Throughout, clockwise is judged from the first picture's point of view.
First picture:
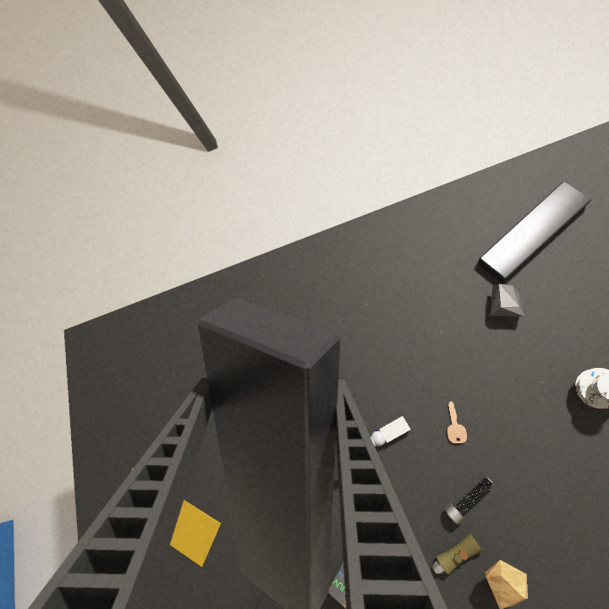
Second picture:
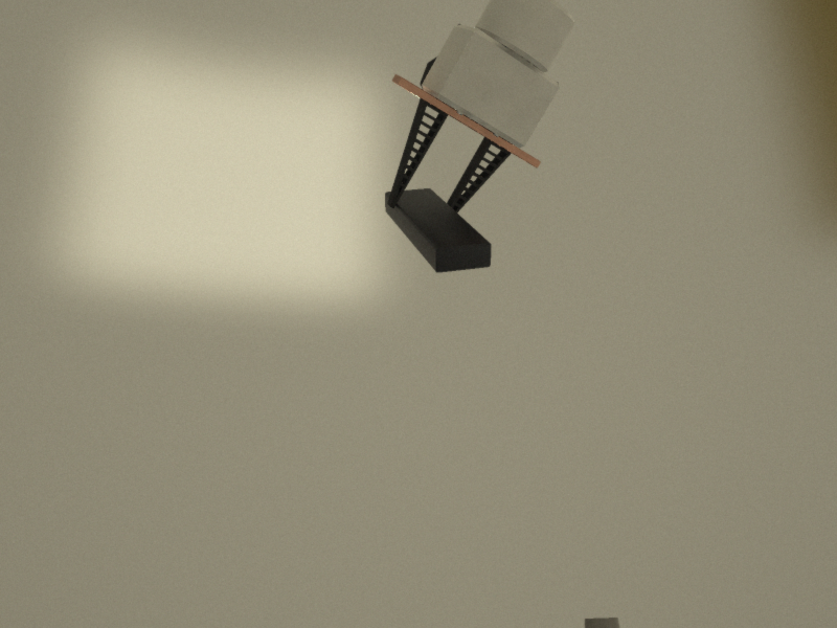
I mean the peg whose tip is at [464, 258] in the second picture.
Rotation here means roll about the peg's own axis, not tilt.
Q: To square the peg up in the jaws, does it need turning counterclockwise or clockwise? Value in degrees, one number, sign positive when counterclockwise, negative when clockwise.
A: 32
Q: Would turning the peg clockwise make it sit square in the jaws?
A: no
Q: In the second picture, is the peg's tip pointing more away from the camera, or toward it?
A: toward
